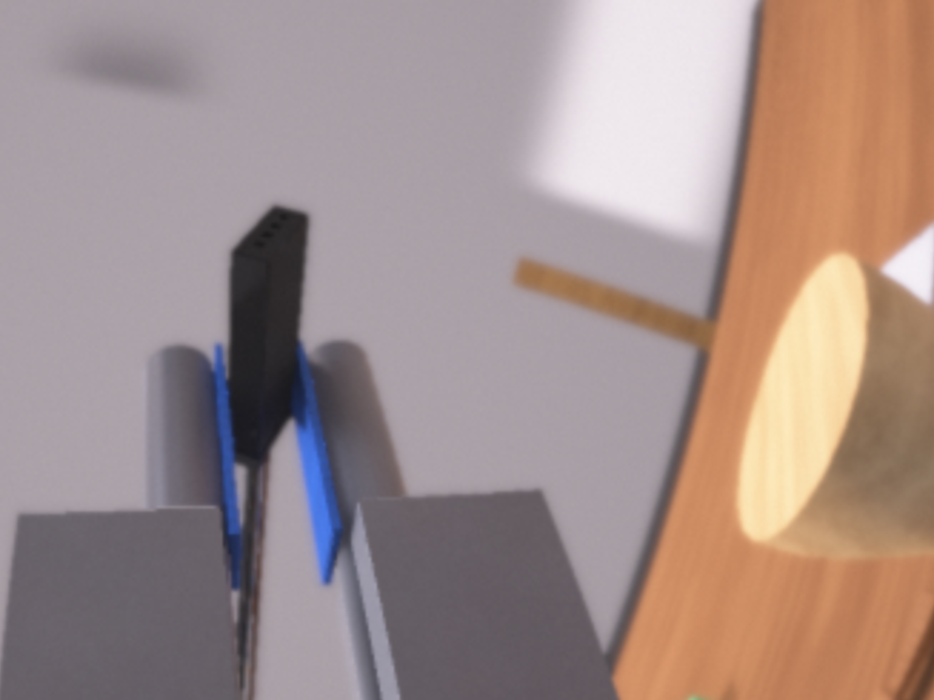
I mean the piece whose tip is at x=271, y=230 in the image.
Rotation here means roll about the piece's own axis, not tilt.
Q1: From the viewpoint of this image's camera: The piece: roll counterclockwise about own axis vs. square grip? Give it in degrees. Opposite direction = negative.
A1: -30.1

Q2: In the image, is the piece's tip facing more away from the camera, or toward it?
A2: toward
